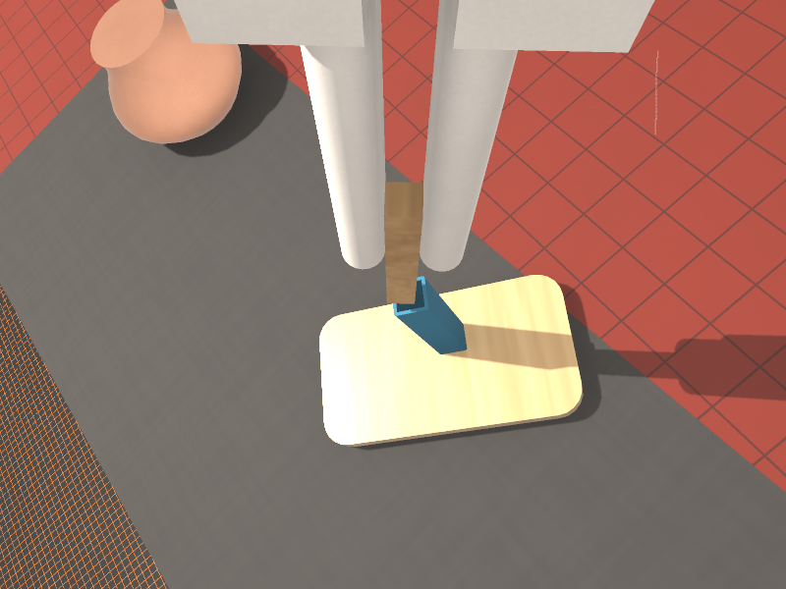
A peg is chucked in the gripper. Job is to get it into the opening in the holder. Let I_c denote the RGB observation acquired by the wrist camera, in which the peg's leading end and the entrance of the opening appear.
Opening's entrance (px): (409, 296)
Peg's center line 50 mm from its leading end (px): (403, 220)
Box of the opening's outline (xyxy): [394, 279, 424, 312]
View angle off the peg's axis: 21 deg
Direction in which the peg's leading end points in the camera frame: [0.01, 0.34, 0.94]
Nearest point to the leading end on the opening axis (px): (403, 290)
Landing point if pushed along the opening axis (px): (406, 296)
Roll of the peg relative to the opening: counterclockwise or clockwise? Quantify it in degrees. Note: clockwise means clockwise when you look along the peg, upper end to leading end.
Clockwise, 8 deg
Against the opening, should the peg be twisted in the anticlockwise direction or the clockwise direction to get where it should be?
anticlockwise
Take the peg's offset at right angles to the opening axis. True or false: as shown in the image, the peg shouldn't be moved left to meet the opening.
True
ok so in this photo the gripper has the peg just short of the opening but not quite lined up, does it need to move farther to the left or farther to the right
farther to the right
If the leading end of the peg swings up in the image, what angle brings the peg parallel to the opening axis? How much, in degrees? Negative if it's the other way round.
1
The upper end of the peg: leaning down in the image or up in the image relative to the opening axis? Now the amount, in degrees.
Up, 1 deg
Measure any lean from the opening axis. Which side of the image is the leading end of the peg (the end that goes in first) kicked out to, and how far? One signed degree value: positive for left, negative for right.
19°
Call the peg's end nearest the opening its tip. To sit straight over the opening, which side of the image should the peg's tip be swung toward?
Right
